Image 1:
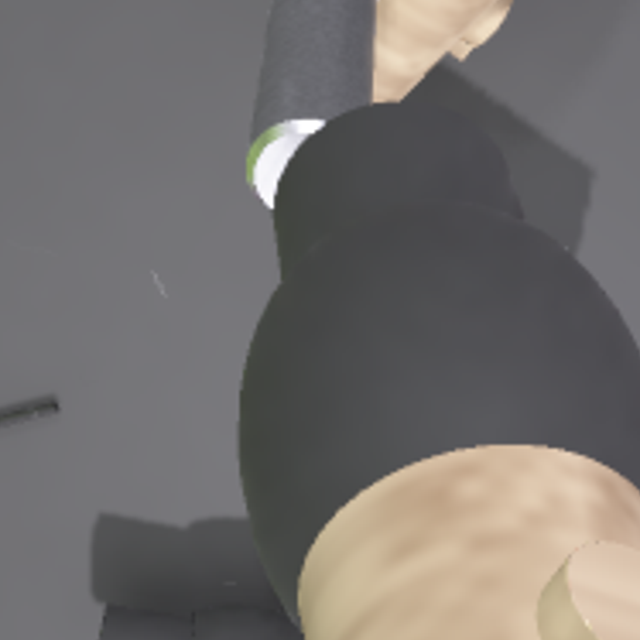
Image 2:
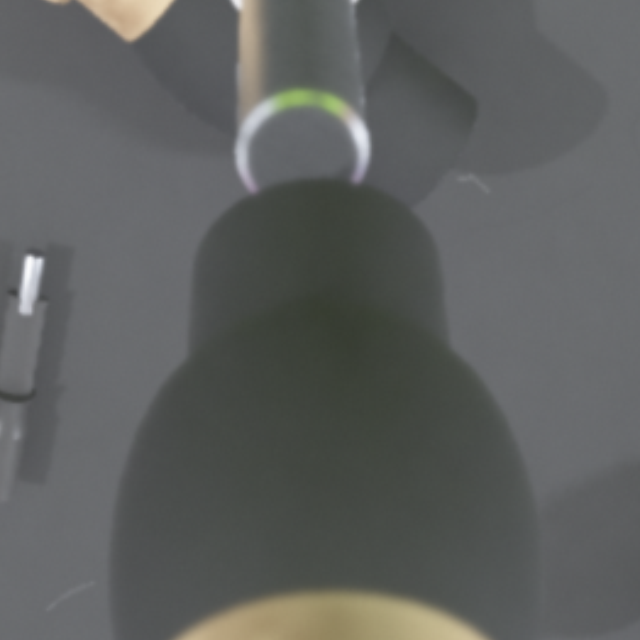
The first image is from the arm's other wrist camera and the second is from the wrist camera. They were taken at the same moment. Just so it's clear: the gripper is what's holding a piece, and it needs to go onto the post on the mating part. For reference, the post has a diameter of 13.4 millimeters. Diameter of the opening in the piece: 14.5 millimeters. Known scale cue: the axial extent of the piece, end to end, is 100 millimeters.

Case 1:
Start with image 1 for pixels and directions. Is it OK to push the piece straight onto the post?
No. Tilt the piece's rear end 8.4 degrees left, pivoting on its leading end. Move the piece 9.4 mm left and 2.5 mm away from the camera. Then guide it straight on.
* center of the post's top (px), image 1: (306, 177)
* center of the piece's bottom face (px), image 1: (393, 205)
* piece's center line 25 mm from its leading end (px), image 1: (428, 353)
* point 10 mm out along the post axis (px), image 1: (301, 230)
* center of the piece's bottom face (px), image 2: (316, 281)
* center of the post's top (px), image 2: (302, 157)
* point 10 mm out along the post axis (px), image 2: (304, 204)
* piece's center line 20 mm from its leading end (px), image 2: (320, 416)
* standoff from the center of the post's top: 8.0 mm
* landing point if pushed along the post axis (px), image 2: (314, 242)
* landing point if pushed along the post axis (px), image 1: (394, 164)

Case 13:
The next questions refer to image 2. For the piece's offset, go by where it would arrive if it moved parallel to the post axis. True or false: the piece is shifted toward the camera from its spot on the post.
False

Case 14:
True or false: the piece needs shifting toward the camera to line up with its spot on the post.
True
